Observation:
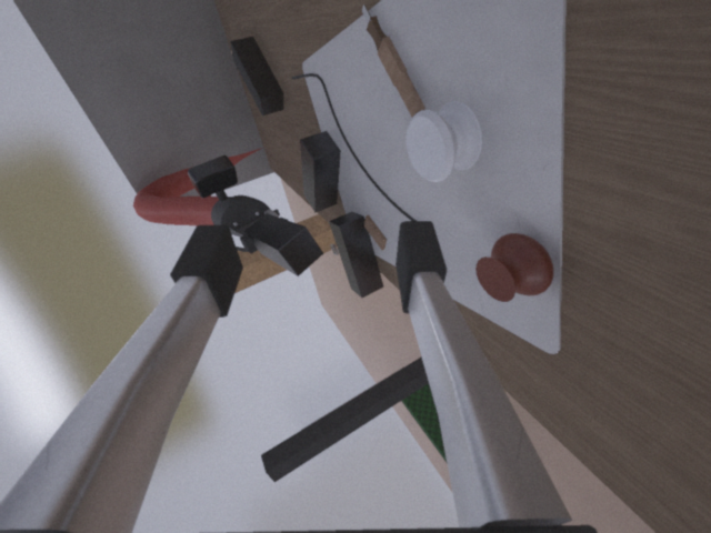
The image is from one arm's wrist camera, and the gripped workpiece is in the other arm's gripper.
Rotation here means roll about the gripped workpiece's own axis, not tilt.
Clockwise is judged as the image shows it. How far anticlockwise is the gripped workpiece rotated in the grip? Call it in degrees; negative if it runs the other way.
12
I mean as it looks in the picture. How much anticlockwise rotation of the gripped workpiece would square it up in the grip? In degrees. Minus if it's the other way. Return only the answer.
-12
